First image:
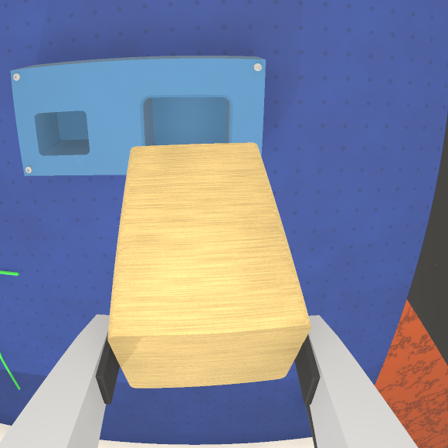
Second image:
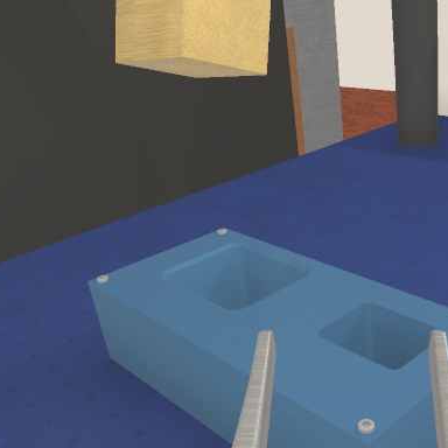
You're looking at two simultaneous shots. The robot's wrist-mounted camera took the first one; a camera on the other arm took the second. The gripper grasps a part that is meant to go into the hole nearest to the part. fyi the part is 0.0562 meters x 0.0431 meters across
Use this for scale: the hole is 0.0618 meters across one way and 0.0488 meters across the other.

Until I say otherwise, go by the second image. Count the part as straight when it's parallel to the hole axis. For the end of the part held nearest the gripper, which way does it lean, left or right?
right
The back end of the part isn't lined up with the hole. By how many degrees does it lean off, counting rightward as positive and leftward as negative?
+12°
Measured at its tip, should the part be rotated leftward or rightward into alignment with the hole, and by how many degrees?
Rightward, 12°
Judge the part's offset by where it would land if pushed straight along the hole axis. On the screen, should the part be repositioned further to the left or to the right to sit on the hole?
It should be repositioned further to the right.
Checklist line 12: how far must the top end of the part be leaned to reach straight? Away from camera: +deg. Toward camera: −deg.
-14°
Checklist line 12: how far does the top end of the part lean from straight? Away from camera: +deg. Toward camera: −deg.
14°
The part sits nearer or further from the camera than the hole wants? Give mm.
Further, 8 mm.
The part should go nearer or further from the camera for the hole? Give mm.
Nearer, 8 mm.
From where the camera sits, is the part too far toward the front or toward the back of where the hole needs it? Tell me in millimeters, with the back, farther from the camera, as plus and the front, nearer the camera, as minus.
+8 mm
